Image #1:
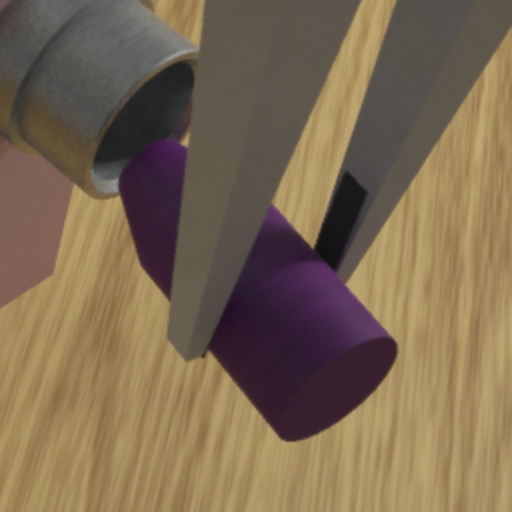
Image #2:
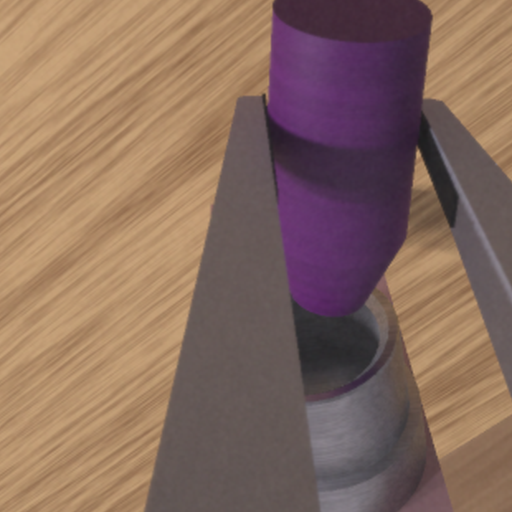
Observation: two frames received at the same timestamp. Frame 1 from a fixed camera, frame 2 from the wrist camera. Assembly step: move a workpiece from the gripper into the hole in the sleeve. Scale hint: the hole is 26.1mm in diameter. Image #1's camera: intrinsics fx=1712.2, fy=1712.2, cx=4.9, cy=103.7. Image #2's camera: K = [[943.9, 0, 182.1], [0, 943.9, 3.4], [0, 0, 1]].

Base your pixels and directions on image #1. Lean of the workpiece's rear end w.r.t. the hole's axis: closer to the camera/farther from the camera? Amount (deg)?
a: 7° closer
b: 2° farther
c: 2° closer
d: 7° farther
a
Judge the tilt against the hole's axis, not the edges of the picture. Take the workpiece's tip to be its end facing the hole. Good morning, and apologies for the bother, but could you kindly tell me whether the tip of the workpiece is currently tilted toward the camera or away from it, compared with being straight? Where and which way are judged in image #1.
Away
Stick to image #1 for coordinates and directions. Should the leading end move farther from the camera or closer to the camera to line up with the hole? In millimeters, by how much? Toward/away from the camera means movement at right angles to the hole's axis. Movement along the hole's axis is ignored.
2 mm farther
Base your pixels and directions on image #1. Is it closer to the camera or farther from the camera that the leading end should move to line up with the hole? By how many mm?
2 mm farther
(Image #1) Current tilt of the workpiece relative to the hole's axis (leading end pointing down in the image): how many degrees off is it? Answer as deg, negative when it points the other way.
-9
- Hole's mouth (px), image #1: x=150, y=127
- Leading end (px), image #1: x=149, y=168
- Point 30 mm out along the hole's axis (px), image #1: x=276, y=228
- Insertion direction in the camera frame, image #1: [-0.68, -0.57, 0.47]
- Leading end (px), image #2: x=328, y=290
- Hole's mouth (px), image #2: x=302, y=329
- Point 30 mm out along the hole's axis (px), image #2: x=276, y=186
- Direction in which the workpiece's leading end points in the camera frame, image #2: [-0.01, 0.92, 0.38]
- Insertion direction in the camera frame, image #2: [0.19, 0.90, 0.38]
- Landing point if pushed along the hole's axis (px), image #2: x=332, y=314
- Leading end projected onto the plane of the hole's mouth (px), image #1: x=126, y=149
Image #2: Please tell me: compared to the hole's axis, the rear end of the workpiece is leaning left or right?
Right
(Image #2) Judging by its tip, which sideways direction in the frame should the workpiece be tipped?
Right
